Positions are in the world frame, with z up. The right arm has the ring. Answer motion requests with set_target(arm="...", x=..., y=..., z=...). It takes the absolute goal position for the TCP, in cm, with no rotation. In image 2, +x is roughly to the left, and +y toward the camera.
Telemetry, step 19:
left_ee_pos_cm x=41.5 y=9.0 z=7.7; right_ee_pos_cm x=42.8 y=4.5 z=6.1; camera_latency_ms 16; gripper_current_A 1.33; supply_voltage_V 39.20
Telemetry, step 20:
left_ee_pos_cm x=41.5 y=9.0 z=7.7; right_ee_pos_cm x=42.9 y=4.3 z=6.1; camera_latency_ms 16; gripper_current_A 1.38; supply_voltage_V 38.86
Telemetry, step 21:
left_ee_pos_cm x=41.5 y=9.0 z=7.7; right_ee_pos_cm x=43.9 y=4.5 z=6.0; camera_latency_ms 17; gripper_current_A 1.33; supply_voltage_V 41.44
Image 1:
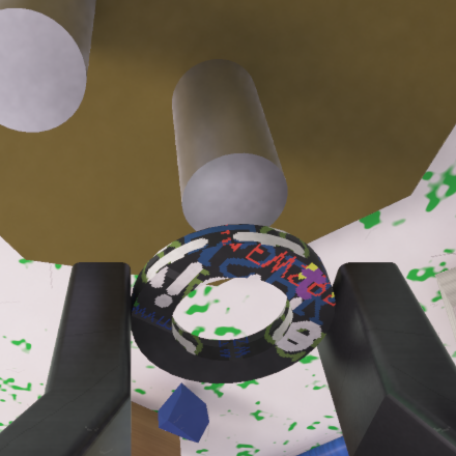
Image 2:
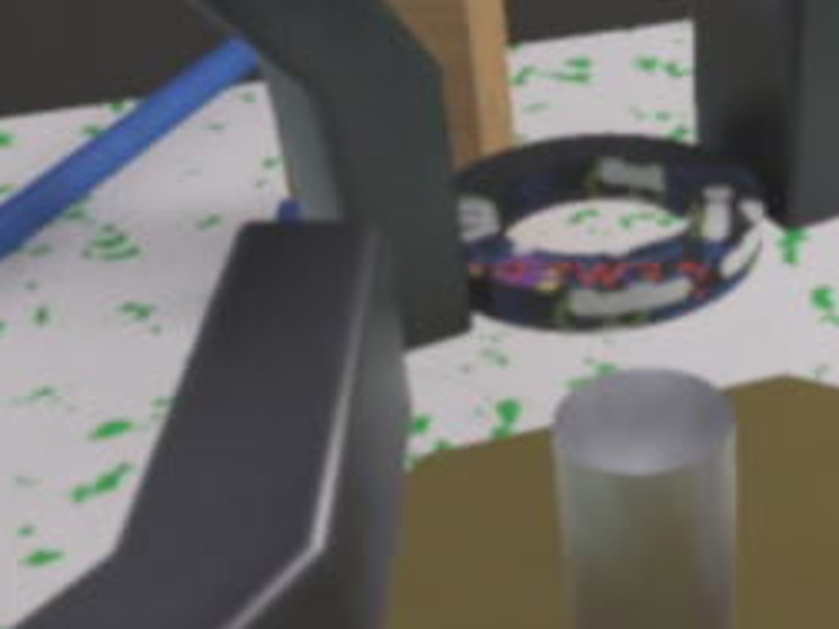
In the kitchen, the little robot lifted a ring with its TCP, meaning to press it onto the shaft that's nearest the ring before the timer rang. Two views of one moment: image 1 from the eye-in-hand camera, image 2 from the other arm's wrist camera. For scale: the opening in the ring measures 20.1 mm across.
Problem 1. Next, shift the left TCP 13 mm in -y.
set_target(arm="left", x=41.5, y=7.7, z=7.7)
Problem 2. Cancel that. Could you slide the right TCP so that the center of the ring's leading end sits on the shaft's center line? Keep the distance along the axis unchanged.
set_target(arm="right", x=43.4, y=5.5, z=6.0)
